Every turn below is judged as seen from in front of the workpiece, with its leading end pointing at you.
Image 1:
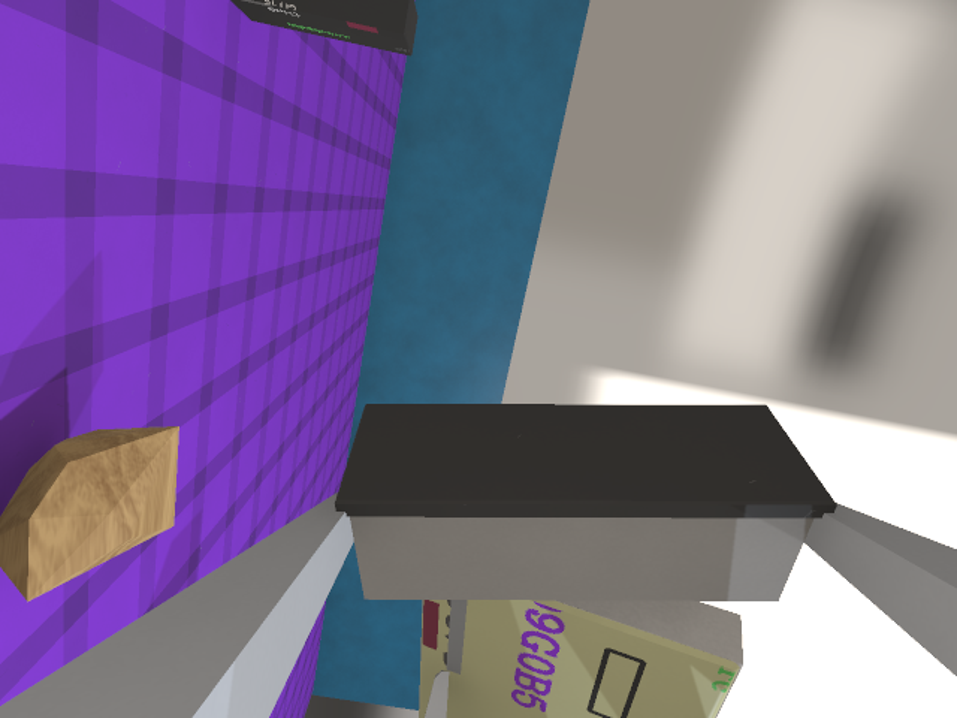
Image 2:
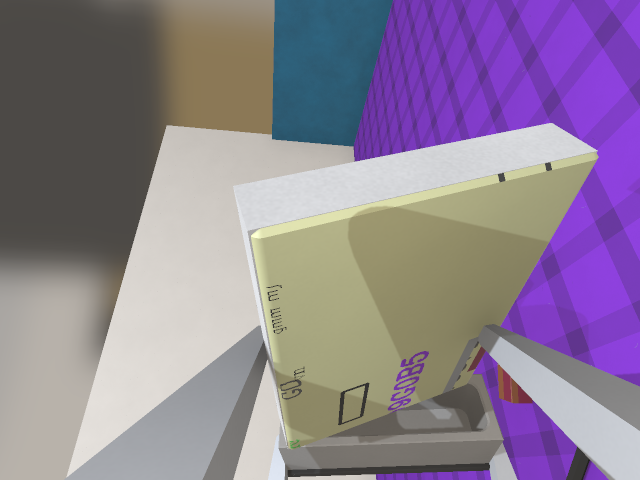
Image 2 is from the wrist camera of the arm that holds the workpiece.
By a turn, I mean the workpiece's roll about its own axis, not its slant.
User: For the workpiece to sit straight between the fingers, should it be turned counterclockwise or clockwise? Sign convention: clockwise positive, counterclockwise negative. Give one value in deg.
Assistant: -19
